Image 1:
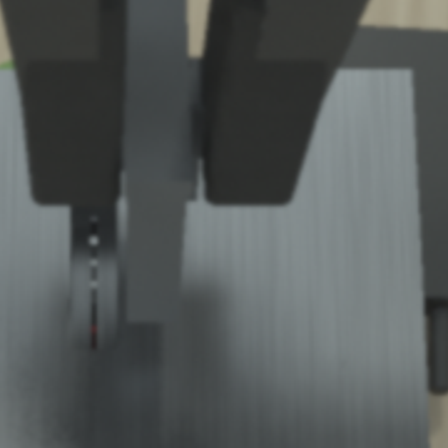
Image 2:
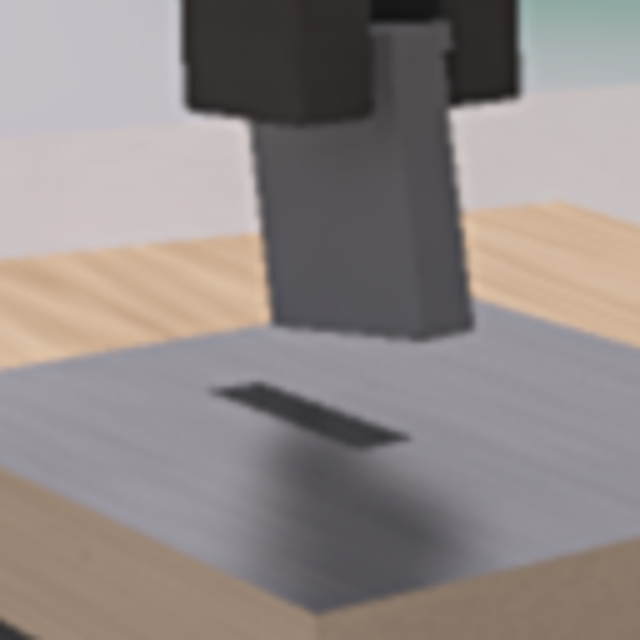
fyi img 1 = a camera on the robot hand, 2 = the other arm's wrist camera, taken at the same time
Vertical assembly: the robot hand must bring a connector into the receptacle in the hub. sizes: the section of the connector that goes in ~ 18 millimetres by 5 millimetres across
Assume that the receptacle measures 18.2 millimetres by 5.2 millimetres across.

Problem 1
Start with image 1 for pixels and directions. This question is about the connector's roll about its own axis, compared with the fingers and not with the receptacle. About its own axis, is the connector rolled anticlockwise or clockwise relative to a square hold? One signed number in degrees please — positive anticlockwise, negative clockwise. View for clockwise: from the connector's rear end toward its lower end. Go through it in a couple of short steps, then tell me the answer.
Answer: Across its lower end, its midline runs from (126, 245) to (176, 244)
Square in the fingers, that would run from (126, 245) to (176, 244)
So it's rolled about 0°
So: 0
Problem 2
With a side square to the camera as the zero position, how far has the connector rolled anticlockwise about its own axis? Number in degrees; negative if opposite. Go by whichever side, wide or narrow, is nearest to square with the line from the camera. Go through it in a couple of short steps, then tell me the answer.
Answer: Across its lower end, its midline runs from (126, 245) to (176, 244)
Square to the camera, that would run from (126, 244) to (176, 245)
So it's rolled about 2° anticlockwise
So: 2
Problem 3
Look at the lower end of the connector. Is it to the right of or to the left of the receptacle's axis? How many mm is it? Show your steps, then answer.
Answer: Lower end at (151, 245), receptacle at (93, 267)
Gap along the axis ≈ 5.6 mm
Pushed straight in, it lands at (148, 269)
Its miss has a component of 54.9 px to the right
Scale that way ≈ 9.41 px/mm
Offset = 54.9 / 9.41 = 5.8 mm
So: 5.8 mm right
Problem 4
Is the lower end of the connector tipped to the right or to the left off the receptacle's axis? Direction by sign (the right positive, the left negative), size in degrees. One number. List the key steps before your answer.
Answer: Lower end at (151, 245)
20 mm back along its center line: (155, 104)
If it were straight, that would be at (162, 136)
The difference has a component of 8.2 px to the left
At about 11.99 px/mm, that's 8.2 / 11.99 = 0.7 mm
Its rear end leans asin(0.7 / 20) = 2° that way, so its lower end points to the right
So: 2
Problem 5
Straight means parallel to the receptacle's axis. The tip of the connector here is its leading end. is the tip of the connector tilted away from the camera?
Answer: no
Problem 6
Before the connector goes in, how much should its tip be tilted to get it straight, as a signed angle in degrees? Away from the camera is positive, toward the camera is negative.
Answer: +9°
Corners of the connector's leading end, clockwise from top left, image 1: (126, 170), (174, 170), (177, 323), (127, 324)
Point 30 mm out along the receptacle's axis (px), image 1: (91, 103)
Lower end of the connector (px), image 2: (370, 329)
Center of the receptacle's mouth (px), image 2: (307, 414)
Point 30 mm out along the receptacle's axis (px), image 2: (308, 16)
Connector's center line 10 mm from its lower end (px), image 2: (355, 197)
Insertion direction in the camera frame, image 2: [0.00, 1.00, 0.05]
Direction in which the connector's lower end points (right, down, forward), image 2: [0.11, 0.99, -0.07]
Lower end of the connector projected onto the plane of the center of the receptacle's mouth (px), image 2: (370, 403)
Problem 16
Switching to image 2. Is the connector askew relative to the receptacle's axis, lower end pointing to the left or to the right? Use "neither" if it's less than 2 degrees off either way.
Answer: Right
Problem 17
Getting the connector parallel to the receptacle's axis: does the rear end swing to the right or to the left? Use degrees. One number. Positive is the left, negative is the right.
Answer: -7
